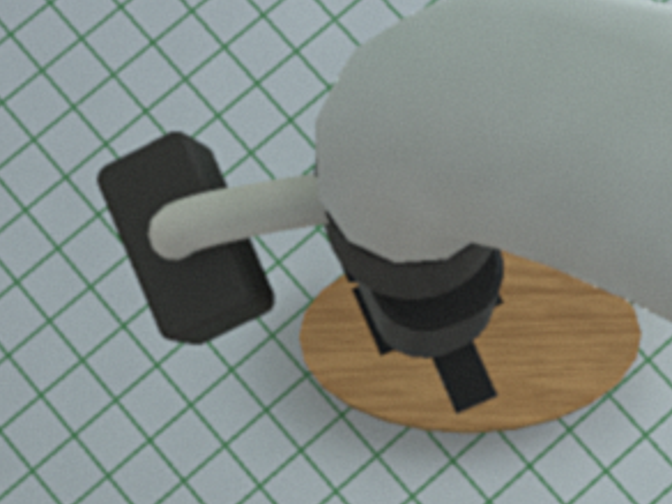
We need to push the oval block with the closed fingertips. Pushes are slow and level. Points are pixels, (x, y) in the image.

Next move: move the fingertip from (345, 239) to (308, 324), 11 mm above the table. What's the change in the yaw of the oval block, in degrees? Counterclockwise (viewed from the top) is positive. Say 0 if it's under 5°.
16
